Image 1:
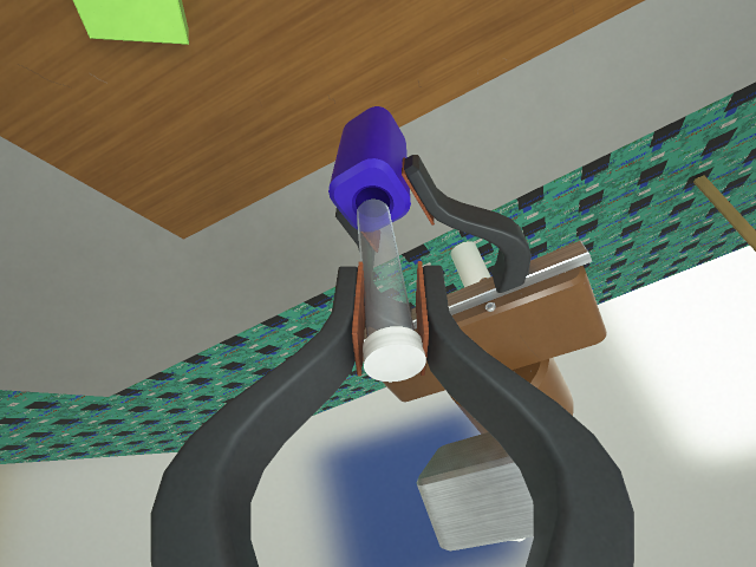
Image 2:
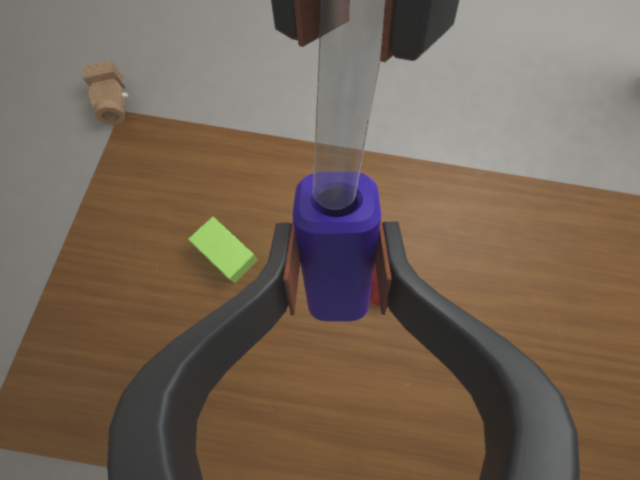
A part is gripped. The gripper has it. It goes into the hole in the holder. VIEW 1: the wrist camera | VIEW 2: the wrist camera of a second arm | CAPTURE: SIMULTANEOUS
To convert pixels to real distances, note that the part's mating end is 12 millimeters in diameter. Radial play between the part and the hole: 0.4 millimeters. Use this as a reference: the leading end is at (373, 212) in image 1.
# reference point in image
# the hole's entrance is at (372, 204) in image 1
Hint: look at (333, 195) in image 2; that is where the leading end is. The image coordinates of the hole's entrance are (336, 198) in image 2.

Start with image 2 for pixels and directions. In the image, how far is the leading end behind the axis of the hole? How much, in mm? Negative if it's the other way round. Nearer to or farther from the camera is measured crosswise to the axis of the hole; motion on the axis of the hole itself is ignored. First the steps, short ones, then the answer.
Image 2: leading end at (333, 195), hole at (336, 198)
Image 1: leading end at (373, 212), hole at (372, 204)
Let g be the gap along the axis, d the offset away from image 2's camera, and s the offset to the right in image 2
s ≈ -0.8 mm
In image 2 it looks 0.9 mm out along the axis: 0.75 g + 0.67 d = 0.9
In image 1 it looks 2.8 mm out along the axis: 0.52 g - 0.68 d - 0.52 s = 2.8
Solving: g = 2.6 mm, d = -1.5 mm
Answer: -1.5
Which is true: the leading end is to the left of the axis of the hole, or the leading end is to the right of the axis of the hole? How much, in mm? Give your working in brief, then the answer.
Leading end at (333, 195), hole at (336, 198)
Gap along the axis ≈ 2.6 mm
Pushed straight in, it lands at (333, 202)
Its miss has a component of 2.9 px to the left
Scale that way ≈ 3.42 px/mm
Offset = 2.9 / 3.42 = 0.8 mm
Answer: Left, 0.8 mm
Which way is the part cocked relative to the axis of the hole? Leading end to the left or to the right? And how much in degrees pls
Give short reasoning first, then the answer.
Leading end at (333, 195)
30 mm back along its center line: (345, 90)
If it were straight, that would be at (330, 87)
The difference has a component of 14.9 px to the right
At about 4.77 px/mm, that's 14.9 / 4.77 = 3.1 mm
Its tail end leans asin(3.1 / 30) = 6° that way, so its leading end points to the left
Answer: Left, 6°
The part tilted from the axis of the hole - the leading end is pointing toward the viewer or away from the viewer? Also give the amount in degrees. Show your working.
Leading end at (333, 195)
30 mm back along its center line: (345, 90)
If it were straight, that would be at (330, 87)
The difference has a component of 2.5 px toward the viewer
At about 2.11 px/mm, that's 2.5 / 2.11 = 1.2 mm
Its tail end leans asin(1.2 / 30) = 2° that way, so its leading end points away from the viewer
Answer: Away, 2°
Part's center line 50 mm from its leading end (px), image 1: (387, 311)
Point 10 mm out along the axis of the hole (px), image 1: (371, 219)
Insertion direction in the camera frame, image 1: [0.00, -0.69, 0.73]
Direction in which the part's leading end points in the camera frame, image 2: [-0.07, 0.62, 0.78]
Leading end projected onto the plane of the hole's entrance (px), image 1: (373, 208)
